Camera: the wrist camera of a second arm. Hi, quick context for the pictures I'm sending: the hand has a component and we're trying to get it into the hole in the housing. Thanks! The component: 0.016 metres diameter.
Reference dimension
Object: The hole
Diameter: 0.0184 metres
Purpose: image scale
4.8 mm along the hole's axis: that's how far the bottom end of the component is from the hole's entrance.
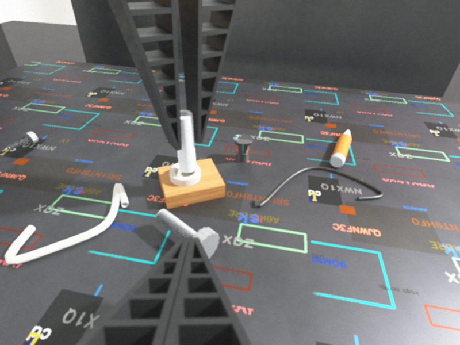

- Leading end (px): (187, 167)
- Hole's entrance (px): (184, 170)
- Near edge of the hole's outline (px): (185, 176)
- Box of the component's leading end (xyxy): [179, 162, 195, 172]
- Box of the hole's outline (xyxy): [175, 165, 194, 176]
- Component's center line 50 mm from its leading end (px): (183, 121)
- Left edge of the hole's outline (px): (175, 171)
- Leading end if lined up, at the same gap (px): (184, 166)
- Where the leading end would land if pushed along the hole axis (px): (188, 171)
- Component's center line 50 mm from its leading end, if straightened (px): (184, 120)
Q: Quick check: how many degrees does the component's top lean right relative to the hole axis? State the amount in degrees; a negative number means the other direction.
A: -1
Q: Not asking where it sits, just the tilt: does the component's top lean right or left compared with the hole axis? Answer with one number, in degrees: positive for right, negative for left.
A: -1
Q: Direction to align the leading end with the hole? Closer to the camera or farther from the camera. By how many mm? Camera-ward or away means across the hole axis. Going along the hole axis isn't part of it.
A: Farther, 2.1 mm
